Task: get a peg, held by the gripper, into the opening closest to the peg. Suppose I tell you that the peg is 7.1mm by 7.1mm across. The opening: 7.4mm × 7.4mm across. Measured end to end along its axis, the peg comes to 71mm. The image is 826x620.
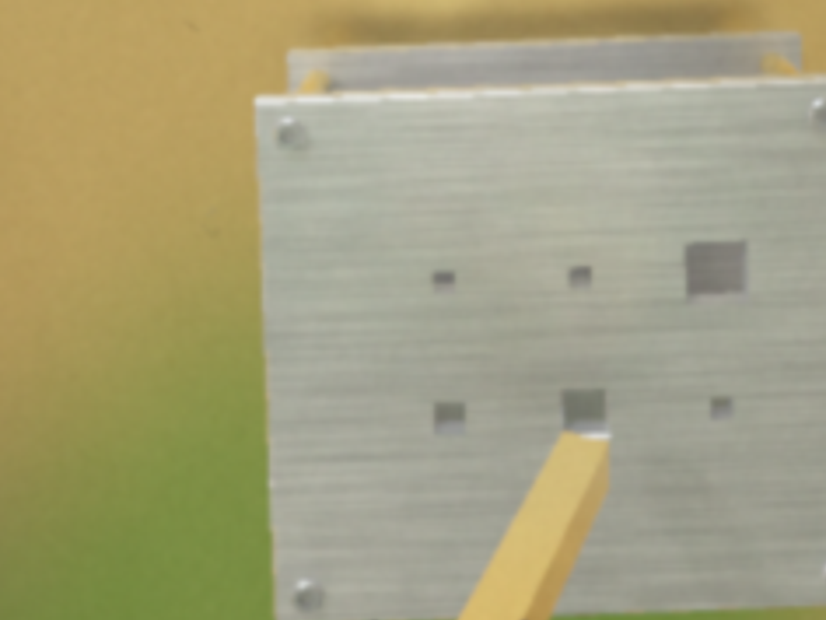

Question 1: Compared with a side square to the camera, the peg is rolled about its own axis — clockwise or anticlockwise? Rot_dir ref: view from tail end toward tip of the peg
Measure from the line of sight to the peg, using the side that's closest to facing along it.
Anticlockwise

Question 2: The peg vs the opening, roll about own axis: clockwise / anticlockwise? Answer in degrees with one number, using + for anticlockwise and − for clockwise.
-2

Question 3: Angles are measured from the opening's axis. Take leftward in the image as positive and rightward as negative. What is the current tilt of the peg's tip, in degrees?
-21°

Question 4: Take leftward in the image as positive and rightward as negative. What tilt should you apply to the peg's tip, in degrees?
21°

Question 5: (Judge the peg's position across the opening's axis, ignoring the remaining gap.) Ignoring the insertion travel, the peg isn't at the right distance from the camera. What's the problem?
It's too close to the camera.
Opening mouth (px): [585, 413]
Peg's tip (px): [586, 458]
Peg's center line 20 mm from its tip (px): [545, 540]
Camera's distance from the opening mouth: 22.7 cm
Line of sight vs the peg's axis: 35°
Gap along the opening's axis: 18.4 mm
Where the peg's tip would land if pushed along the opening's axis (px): [577, 396]
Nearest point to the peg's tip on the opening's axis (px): [595, 476]
